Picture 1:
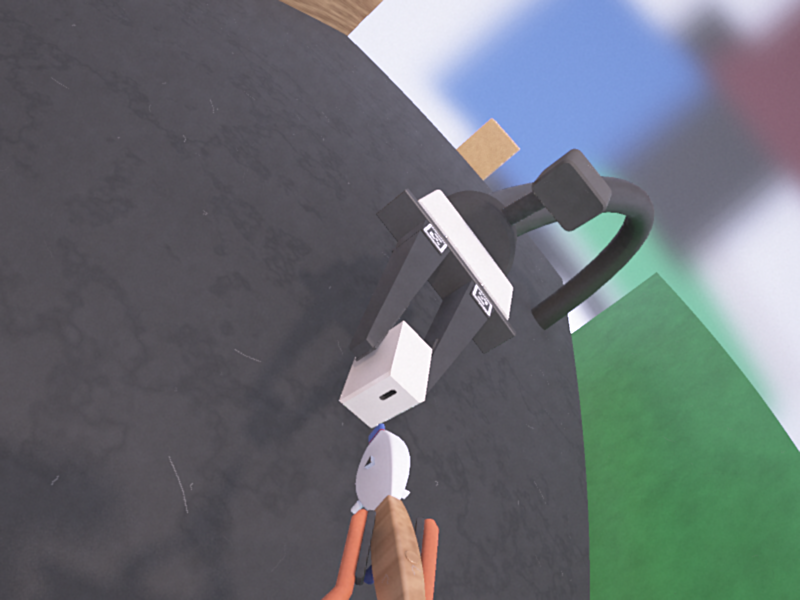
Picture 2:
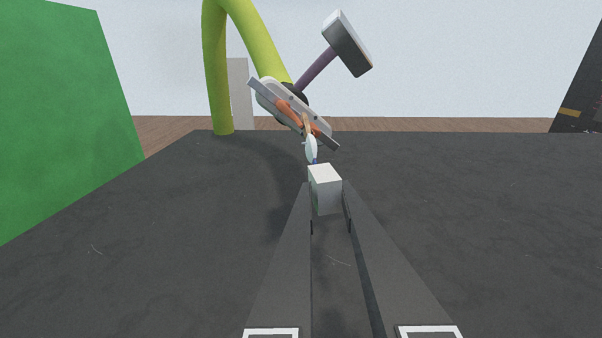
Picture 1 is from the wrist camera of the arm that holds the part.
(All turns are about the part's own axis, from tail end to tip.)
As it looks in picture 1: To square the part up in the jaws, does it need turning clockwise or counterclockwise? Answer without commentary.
counterclockwise
